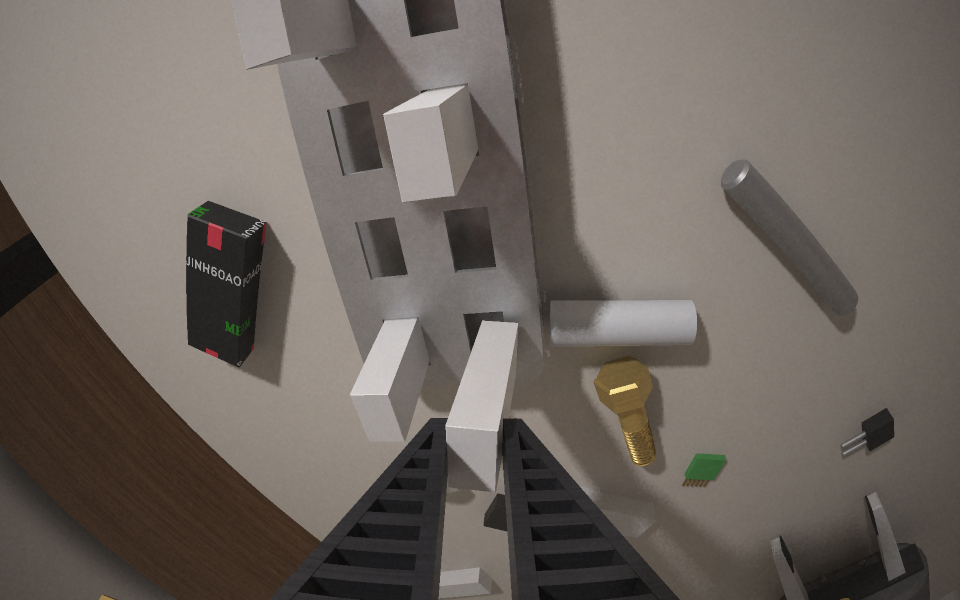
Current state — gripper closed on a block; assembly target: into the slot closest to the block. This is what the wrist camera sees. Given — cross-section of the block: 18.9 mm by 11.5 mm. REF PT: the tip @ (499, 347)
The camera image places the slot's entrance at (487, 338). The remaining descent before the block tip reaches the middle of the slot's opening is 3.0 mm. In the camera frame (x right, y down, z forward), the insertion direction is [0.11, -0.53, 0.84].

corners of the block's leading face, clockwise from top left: (482, 320), (518, 322), (515, 374), (481, 371)
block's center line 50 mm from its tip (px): (475, 444)
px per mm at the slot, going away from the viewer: 2.5
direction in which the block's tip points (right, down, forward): [0.15, -0.38, 0.91]
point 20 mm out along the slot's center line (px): (480, 377)
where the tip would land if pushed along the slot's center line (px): (500, 342)
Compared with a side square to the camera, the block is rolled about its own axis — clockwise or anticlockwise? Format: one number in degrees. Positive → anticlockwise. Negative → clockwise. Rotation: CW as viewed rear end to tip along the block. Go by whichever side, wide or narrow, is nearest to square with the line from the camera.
11
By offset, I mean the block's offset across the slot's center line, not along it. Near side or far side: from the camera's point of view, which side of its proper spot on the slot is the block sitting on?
Far side
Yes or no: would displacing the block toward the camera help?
Yes
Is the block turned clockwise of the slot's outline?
Yes.
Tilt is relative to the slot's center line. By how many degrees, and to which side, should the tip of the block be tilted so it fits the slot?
3° to the left
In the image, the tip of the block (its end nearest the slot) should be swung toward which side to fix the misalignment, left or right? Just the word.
left
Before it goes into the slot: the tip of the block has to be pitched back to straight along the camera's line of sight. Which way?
Toward the lens
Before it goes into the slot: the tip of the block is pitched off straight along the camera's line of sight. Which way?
Away from the lens
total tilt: 9°
